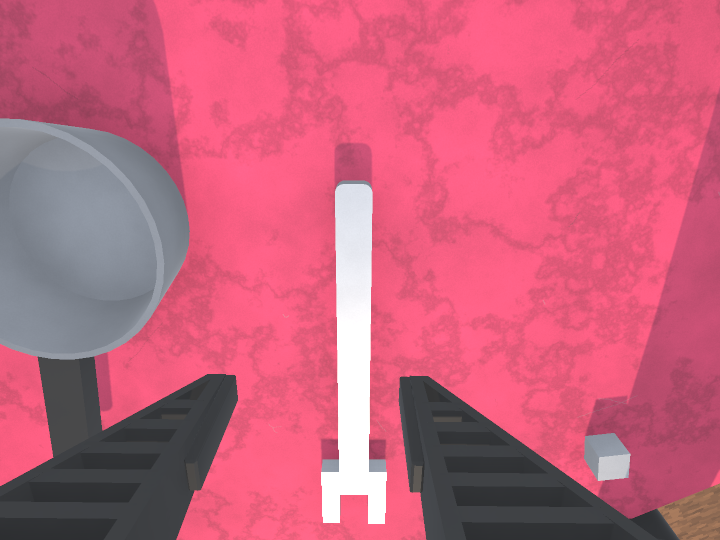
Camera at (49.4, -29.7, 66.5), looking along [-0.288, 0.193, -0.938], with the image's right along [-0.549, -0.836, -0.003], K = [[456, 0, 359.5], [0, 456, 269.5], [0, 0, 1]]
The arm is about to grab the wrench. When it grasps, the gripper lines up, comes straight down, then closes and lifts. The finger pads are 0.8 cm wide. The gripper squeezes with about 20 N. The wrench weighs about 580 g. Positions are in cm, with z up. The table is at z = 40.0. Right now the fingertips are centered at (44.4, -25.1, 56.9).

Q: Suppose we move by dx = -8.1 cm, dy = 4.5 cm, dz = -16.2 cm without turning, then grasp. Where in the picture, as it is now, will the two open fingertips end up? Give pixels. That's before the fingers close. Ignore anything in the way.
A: (324, 361) and (386, 362)

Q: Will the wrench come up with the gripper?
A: Yes.

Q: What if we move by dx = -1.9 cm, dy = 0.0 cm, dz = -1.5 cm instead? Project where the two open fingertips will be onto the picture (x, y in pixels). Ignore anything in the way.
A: (291, 402) and (429, 403)

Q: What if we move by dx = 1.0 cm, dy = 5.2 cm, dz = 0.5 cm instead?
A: (48, 467) and (206, 468)

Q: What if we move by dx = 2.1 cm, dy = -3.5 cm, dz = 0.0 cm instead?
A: (301, 245) and (483, 247)

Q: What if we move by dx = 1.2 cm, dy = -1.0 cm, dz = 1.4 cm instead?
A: (218, 364) and (412, 366)

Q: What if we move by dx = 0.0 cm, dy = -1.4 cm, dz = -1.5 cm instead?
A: (291, 330) and (437, 332)

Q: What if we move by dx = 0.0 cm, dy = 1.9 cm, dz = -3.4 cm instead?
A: (217, 354) and (340, 355)

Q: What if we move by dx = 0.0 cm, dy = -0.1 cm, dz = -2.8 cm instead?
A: (263, 332) and (395, 333)

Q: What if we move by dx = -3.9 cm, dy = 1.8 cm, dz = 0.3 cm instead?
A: (273, 525) and (419, 526)
